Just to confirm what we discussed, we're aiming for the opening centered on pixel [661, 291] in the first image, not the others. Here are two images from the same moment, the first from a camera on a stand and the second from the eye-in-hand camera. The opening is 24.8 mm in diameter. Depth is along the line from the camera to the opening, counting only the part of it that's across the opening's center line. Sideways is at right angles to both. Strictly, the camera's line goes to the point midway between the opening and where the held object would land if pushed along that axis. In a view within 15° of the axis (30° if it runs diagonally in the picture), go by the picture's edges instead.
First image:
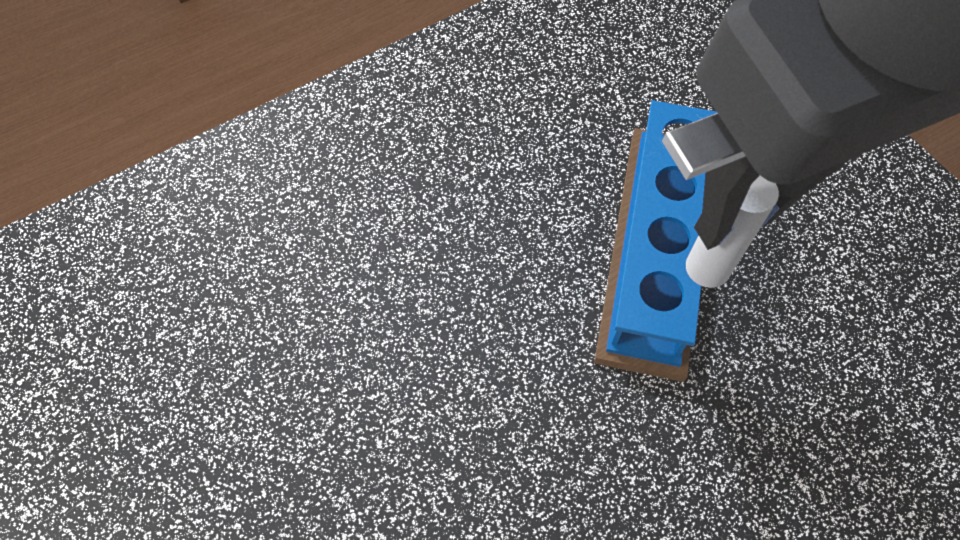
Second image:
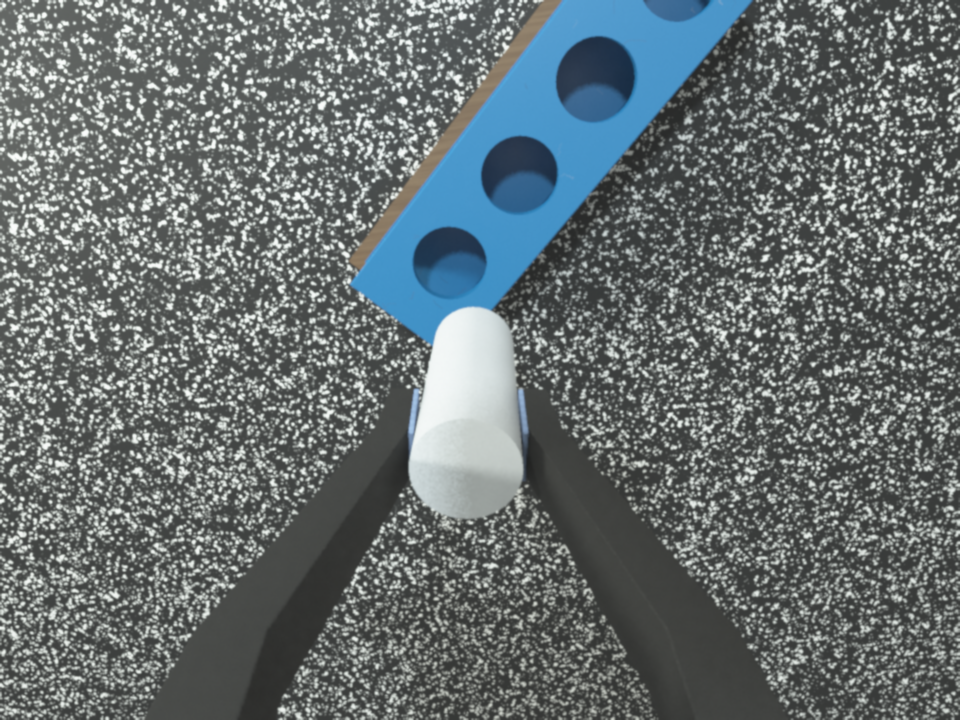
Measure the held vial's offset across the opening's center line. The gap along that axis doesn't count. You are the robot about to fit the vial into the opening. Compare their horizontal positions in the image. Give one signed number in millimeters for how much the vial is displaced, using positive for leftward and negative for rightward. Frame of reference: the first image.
-15.6 mm
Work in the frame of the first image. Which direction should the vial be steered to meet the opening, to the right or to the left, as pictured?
It should be steered to the left.
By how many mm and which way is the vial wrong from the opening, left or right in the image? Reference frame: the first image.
15.6 mm right
